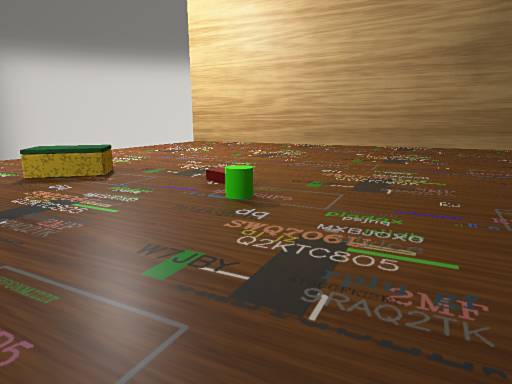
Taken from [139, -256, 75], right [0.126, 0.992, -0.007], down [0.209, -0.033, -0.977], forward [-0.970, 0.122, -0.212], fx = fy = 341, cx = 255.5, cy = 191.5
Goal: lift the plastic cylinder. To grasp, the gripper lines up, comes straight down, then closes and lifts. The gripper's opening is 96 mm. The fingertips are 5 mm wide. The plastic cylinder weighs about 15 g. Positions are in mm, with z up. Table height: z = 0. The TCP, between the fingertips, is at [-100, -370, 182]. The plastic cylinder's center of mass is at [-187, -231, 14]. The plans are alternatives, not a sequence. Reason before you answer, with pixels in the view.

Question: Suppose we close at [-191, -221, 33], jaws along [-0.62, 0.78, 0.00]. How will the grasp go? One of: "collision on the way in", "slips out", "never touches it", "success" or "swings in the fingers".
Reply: Open fingertips: [209, 166] and [280, 157]
Their height above the table: 33 mm
Way in: clear.
Between the pads: nothing. They close 5 mm short of it.
Answer: never touches it

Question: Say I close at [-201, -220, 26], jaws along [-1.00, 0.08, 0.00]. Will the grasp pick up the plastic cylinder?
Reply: Open fingertips: [247, 161] and [249, 175]
Their height above the table: 26 mm
Way in: clear.
The fingers overlap it by 2 mm from their tips.
They only catch its edge, so the first finger pushes it aside.
Answer: No.
